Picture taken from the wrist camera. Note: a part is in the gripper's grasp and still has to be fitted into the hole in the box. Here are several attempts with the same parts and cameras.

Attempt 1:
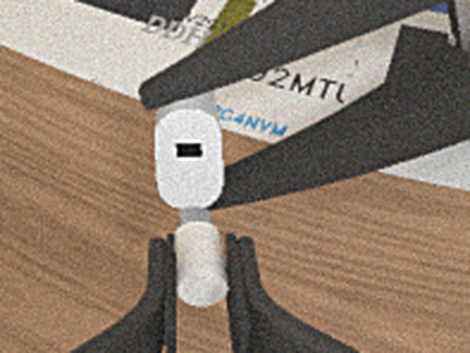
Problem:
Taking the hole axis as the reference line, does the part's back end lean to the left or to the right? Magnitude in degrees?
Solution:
1° right

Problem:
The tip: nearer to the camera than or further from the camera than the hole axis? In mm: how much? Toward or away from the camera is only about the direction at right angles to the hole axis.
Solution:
7 mm further

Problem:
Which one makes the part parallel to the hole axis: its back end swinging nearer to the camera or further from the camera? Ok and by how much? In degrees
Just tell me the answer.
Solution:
1° further

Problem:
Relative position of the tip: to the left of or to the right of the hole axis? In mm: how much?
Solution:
0 mm

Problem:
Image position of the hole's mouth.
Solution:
(189, 150)

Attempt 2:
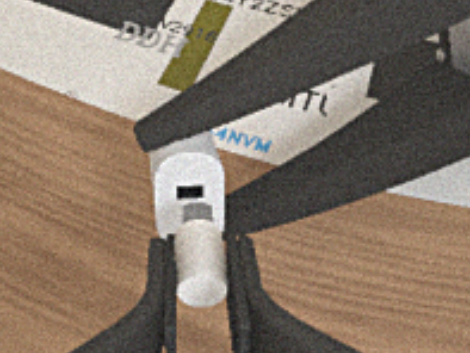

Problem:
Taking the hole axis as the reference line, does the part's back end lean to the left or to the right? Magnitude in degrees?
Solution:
5° left

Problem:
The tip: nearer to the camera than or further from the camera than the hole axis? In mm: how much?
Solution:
3 mm nearer

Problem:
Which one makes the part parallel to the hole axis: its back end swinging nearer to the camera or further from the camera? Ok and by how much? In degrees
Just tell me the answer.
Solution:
2° further

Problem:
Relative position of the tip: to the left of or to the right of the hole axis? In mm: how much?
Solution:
1 mm right

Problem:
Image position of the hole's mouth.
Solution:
(190, 192)

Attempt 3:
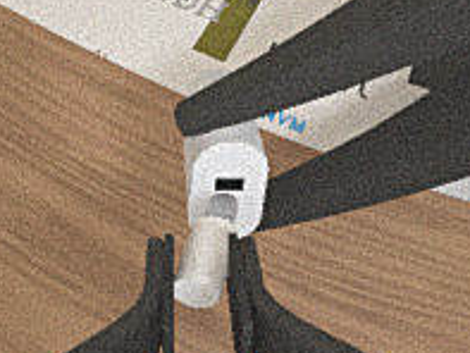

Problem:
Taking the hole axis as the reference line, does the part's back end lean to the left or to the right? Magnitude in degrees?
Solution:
16° left

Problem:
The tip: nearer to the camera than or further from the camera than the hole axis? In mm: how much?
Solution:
2 mm further

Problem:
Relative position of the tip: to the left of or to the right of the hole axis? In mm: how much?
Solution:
1 mm left

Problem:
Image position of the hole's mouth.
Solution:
(229, 184)

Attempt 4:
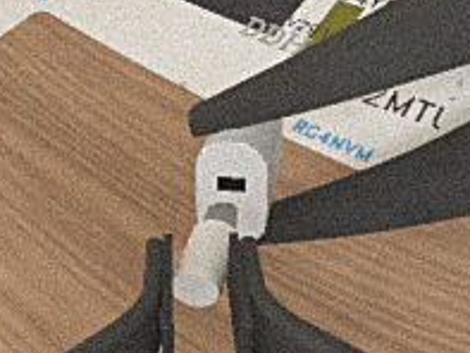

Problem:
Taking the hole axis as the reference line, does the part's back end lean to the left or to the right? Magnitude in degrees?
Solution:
0°

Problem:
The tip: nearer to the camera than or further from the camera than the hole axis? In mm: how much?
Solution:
2 mm further

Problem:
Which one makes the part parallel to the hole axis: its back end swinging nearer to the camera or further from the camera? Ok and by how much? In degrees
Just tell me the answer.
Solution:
0°

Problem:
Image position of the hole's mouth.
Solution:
(231, 184)

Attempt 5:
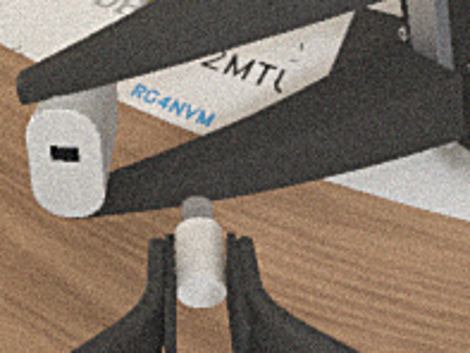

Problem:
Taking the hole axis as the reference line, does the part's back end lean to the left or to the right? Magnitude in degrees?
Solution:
0°

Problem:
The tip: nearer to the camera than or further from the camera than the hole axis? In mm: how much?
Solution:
7 mm further

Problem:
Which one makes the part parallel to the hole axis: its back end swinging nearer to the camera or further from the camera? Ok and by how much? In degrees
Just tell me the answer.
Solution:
0°

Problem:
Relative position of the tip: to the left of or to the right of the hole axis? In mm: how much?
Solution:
33 mm right

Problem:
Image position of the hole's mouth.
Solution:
(64, 154)

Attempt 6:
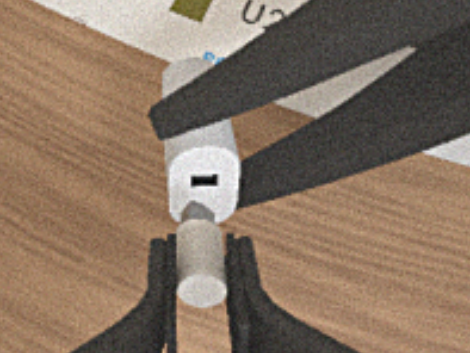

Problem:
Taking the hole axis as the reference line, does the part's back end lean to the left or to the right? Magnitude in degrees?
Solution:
2° left

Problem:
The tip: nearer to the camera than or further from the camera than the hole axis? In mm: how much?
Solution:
3 mm nearer

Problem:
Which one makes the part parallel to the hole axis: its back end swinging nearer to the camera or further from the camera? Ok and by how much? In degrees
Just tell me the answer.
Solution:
17° further

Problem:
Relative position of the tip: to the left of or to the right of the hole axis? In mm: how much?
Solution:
3 mm left

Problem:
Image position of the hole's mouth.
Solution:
(204, 180)

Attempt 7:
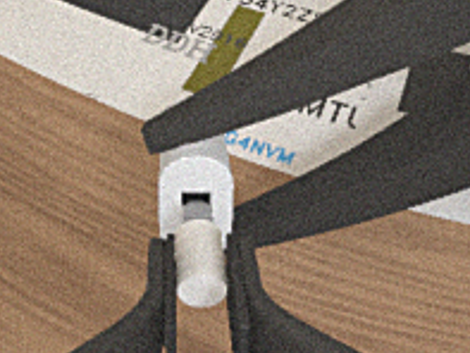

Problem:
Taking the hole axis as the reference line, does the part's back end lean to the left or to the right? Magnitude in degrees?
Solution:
0°

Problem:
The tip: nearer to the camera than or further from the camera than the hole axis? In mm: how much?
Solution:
0 mm

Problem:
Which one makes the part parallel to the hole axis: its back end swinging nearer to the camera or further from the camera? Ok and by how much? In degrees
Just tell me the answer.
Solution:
0°

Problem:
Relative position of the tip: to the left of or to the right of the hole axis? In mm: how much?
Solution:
0 mm

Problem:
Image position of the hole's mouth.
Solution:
(196, 199)

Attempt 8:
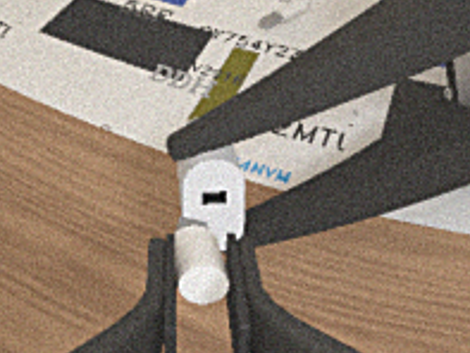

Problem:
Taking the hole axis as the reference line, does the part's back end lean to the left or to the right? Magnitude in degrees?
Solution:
3° right

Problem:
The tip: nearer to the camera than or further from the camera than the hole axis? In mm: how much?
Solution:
10 mm nearer

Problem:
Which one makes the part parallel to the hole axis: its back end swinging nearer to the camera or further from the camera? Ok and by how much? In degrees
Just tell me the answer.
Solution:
5° further

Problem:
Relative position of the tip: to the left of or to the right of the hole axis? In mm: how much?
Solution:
8 mm left

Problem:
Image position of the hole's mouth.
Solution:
(214, 197)
